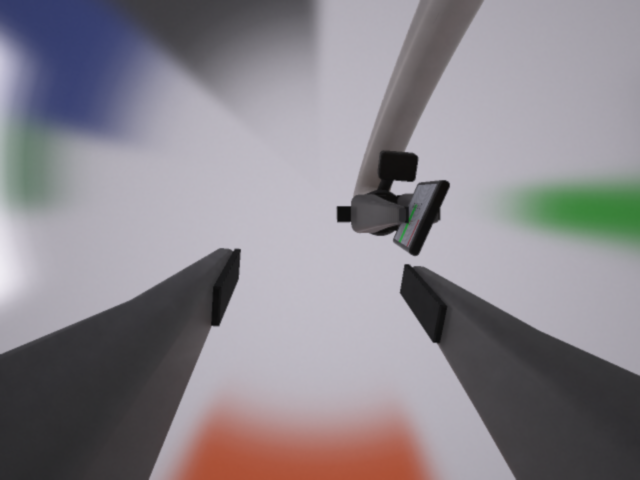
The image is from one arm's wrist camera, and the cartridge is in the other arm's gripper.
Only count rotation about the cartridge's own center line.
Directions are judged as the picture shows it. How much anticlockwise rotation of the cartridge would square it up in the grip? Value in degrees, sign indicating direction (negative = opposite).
24
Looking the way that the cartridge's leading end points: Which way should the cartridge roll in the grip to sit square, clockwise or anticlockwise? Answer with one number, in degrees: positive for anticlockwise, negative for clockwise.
-24
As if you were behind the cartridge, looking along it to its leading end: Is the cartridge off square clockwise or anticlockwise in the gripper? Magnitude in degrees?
24° anticlockwise
